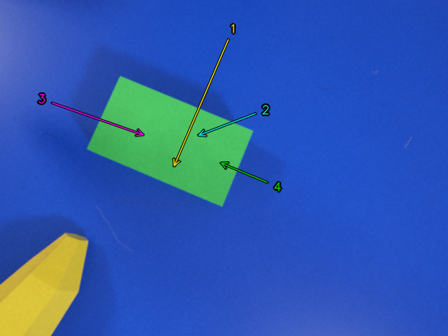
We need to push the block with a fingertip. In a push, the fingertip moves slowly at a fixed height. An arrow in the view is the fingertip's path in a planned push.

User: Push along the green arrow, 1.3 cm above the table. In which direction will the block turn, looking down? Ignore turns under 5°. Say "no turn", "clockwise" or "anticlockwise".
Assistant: no turn
